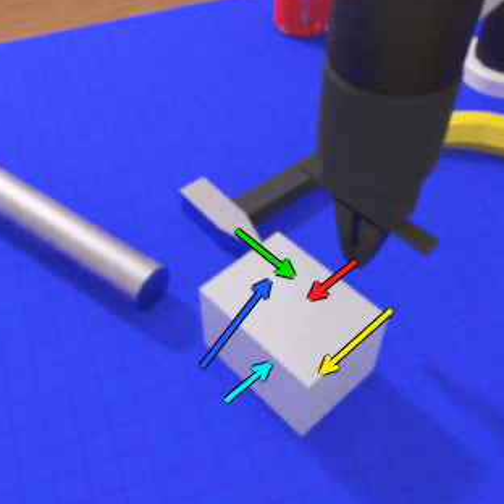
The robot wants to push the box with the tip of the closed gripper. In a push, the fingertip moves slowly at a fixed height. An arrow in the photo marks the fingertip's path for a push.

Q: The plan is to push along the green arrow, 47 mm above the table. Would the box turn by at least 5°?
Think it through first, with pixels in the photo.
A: The push goes from [237, 231] to [291, 274].
In the photo, it goes mostly right.
The center of mass is at [289, 331]. Projected to the push's height, it's at [290, 319].
The push's line passes above the center of mass.
Pushing right, above the center of mass, turns it clockwise.
Answer: Yes.
